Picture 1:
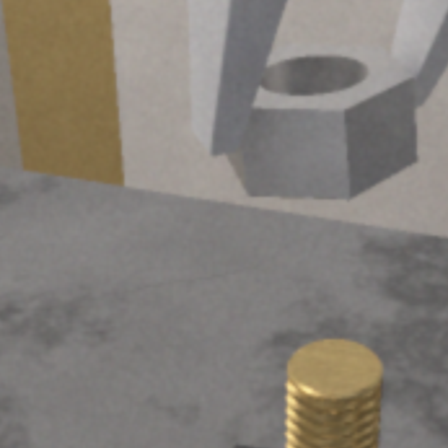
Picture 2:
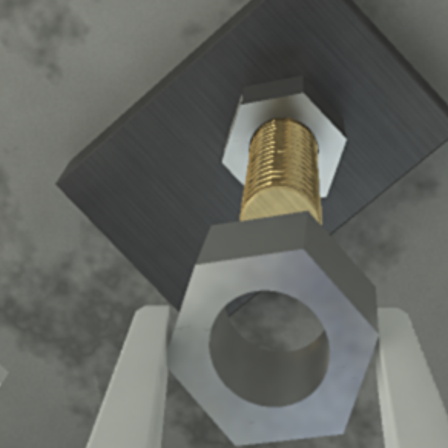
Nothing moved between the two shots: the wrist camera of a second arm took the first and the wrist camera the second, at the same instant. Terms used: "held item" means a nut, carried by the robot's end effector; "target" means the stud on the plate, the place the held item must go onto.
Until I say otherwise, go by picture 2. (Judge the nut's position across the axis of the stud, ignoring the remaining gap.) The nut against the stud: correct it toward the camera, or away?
away
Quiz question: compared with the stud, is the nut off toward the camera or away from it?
Toward it
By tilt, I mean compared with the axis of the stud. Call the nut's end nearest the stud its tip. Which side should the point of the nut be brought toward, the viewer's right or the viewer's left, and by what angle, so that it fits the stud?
The viewer's left, 3.6°
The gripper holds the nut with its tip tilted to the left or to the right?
The tip is tilted to the right.
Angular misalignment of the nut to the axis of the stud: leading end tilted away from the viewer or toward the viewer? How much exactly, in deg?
4.4 degrees away
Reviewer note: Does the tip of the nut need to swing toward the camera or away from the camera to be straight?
The tip needs to swing 4.4° toward the camera.
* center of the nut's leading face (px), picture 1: [320, 160]
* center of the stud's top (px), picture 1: [335, 365]
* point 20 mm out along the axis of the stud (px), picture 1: [338, 260]
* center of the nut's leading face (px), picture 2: [277, 299]
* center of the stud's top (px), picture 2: [280, 225]
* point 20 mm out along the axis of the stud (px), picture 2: [278, 282]
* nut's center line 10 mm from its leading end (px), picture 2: [271, 334]
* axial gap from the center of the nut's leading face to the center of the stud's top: 35 mm
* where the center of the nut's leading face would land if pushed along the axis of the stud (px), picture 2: [281, 196]
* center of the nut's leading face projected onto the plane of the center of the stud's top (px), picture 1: [316, 347]
